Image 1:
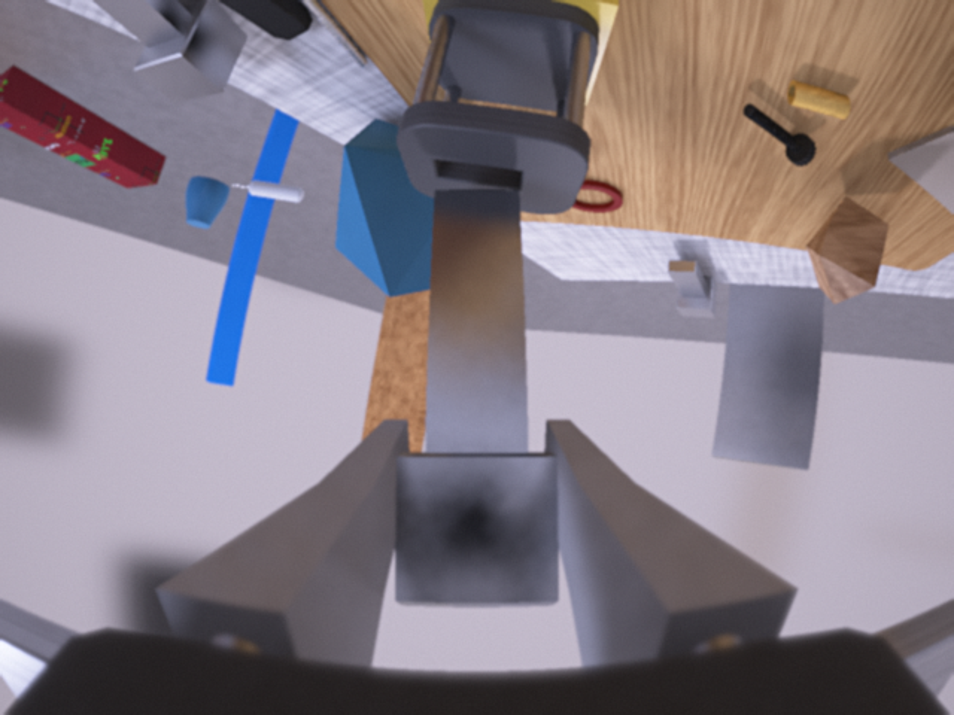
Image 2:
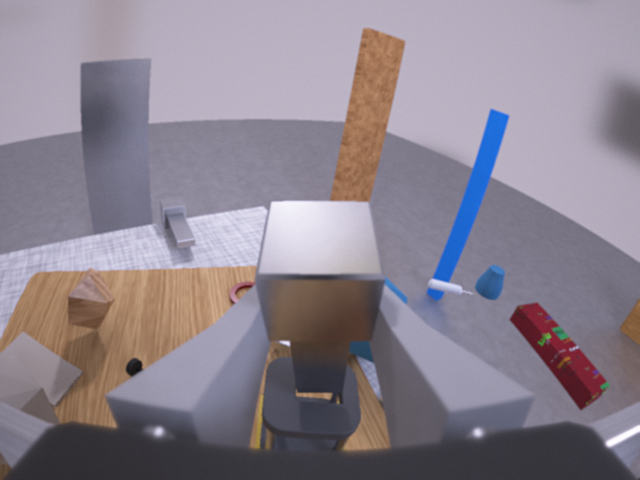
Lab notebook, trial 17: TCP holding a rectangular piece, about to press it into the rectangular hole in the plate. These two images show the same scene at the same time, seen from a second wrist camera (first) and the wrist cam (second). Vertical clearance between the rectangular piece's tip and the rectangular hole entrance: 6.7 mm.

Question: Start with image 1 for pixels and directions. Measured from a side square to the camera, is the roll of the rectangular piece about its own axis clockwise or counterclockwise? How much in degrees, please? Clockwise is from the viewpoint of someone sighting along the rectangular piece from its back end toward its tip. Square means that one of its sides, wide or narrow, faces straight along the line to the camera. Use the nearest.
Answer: 0°

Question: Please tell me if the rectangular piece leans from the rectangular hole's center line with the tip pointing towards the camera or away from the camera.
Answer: away

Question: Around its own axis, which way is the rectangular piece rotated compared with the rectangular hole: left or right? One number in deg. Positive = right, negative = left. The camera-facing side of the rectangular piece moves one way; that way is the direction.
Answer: 0

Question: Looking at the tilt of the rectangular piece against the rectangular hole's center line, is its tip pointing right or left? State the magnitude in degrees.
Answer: left, 8°

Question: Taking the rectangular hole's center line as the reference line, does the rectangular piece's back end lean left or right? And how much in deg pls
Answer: right, 8°
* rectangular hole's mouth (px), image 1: (478, 174)
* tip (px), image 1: (477, 198)
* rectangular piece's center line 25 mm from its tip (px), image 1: (477, 285)
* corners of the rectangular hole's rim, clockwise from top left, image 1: (433, 159), (522, 171), (519, 189), (437, 178)
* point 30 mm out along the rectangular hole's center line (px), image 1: (458, 283)
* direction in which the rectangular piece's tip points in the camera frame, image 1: [0.00, -0.96, 0.29]
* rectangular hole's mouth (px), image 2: (319, 392)
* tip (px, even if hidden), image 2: (319, 384)
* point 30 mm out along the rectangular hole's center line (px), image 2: (330, 354)
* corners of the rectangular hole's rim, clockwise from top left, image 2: (296, 381), (341, 385), (342, 403), (296, 400)
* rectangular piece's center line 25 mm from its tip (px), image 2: (319, 361)
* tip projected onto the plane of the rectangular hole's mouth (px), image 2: (317, 391)
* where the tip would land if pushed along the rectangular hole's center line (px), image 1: (481, 175)
